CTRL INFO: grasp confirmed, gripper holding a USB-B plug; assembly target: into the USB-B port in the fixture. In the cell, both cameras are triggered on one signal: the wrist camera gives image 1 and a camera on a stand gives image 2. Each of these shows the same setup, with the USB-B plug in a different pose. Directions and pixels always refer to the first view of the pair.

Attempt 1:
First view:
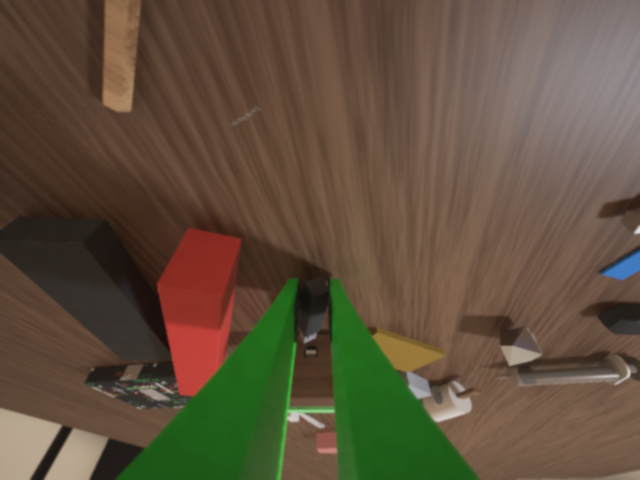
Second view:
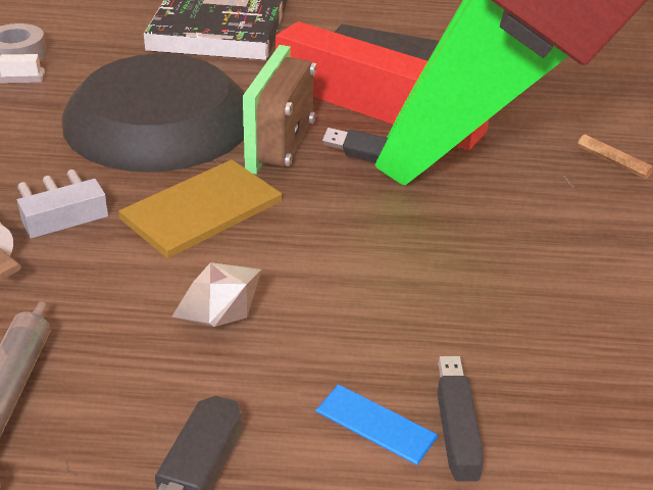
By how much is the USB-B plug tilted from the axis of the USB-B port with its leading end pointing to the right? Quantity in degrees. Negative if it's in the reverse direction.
-7

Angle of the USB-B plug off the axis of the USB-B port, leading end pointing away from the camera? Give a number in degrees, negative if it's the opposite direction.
2

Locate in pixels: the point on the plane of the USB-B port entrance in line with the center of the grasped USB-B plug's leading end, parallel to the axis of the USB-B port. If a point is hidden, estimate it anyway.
[307, 346]

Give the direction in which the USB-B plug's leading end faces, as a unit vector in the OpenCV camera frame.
[-0.13, 0.71, 0.69]

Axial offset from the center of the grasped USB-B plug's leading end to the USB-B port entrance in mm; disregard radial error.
15 mm

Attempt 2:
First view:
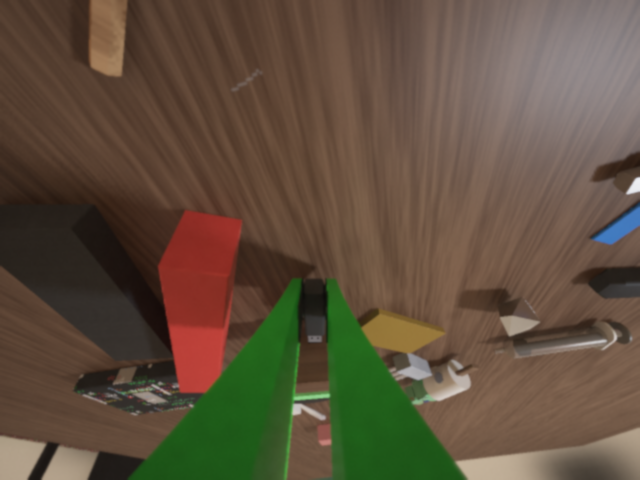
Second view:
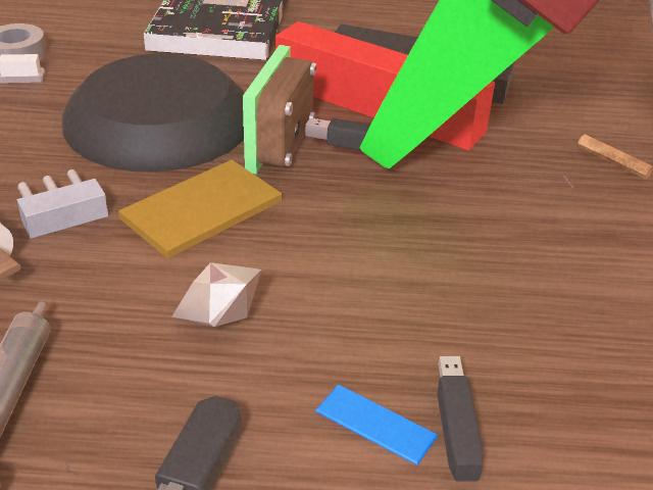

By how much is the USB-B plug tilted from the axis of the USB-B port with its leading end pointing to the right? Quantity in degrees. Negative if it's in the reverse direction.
0

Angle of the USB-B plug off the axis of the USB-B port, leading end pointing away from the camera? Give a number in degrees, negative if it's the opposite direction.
0

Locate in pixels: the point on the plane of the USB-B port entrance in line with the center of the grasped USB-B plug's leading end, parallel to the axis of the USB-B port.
[315, 340]

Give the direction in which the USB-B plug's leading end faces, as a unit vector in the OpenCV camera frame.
[0.00, 0.72, 0.69]

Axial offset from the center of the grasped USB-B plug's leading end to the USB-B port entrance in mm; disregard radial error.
5 mm

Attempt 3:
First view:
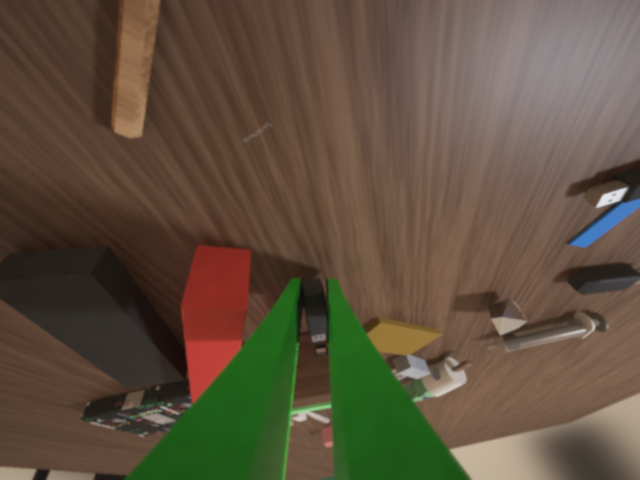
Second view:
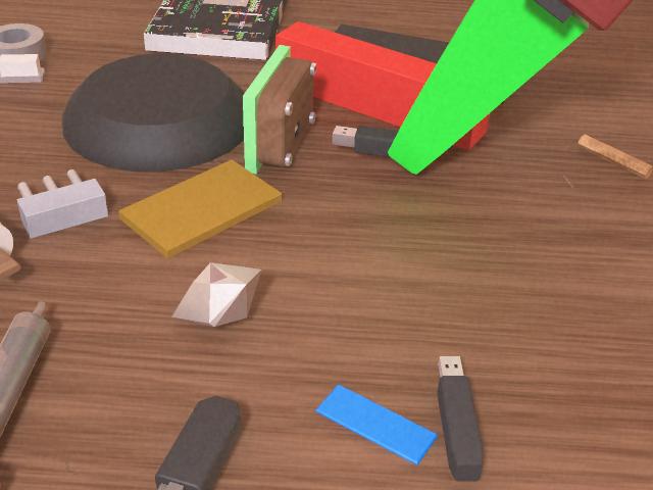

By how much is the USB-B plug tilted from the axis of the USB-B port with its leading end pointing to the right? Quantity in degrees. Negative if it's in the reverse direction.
2

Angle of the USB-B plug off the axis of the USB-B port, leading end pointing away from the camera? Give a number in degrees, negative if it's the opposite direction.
1

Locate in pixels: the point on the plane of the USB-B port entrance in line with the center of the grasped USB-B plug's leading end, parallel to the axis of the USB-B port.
[318, 348]

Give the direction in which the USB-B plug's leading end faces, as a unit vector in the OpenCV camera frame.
[0.05, 0.71, 0.70]

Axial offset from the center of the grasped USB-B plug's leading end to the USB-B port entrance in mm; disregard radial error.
19 mm

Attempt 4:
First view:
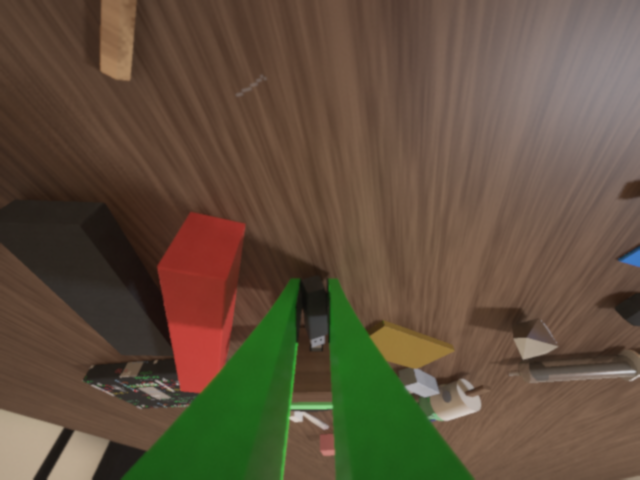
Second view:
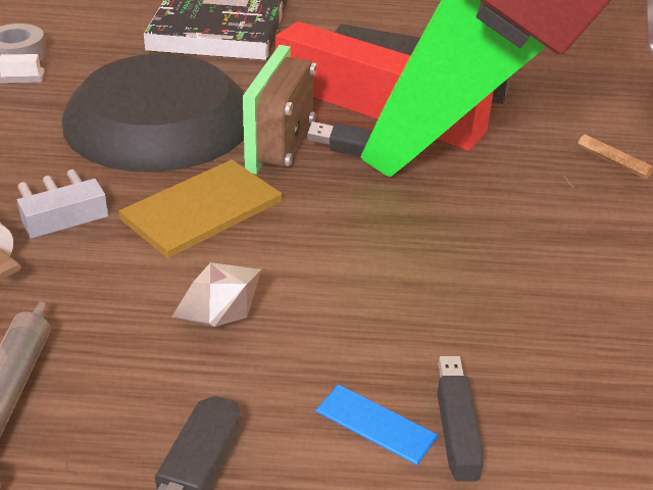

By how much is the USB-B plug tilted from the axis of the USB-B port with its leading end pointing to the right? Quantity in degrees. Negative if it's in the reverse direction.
1

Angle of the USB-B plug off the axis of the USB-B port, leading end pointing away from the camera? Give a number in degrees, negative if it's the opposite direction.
-3

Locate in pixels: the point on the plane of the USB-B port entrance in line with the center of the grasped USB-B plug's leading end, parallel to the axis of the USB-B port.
[316, 345]

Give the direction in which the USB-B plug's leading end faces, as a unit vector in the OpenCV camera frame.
[0.02, 0.77, 0.64]

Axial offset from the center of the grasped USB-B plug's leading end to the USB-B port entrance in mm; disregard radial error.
7 mm
